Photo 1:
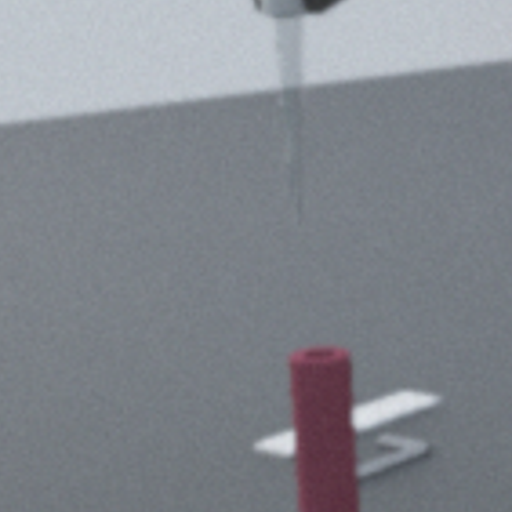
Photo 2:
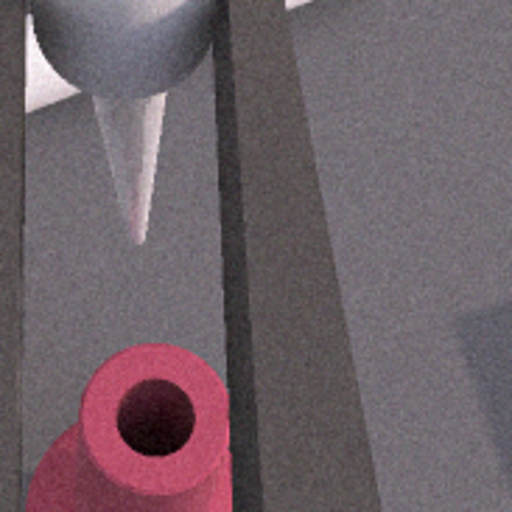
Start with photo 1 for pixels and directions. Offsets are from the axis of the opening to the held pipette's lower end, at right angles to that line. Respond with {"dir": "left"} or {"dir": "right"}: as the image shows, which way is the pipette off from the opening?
{"dir": "left"}
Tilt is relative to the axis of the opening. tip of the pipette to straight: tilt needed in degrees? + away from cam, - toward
-3°
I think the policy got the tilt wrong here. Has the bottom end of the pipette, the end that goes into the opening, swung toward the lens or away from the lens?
away
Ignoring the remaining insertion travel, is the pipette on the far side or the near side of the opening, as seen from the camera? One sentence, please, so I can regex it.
It is on the near side.
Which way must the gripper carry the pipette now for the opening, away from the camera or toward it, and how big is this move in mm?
Away from the camera, 7.5 mm.
